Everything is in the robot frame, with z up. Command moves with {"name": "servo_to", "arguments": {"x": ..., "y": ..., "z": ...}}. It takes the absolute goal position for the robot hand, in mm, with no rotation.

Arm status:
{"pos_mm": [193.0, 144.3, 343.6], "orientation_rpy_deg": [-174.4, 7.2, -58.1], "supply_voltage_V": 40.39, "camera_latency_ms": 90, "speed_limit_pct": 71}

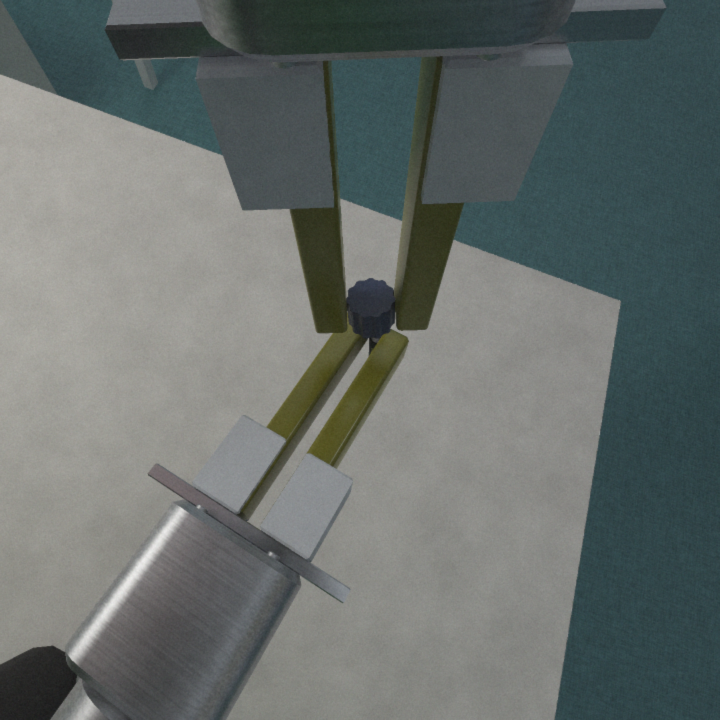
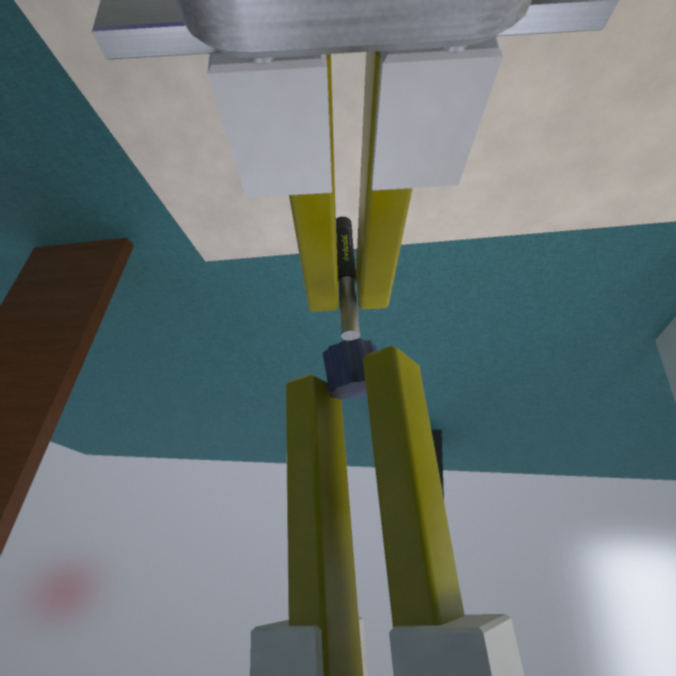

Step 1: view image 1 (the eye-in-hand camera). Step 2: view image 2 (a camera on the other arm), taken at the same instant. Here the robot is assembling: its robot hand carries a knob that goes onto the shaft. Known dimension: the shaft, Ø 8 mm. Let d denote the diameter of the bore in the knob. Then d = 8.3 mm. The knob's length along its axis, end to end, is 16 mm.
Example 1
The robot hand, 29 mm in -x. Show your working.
Now at [193.0, 144.3, 343.6]
Move by [-29.0, 0.0, 0.0]
x: 193.0 - 29.0 = 164.0
y: 144.3 + 0.0 = 144.3
z: 343.6 + 0.0 = 343.6
Final answer: {"name": "servo_to", "arguments": {"x": 164.0, "y": 144.3, "z": 343.6}}
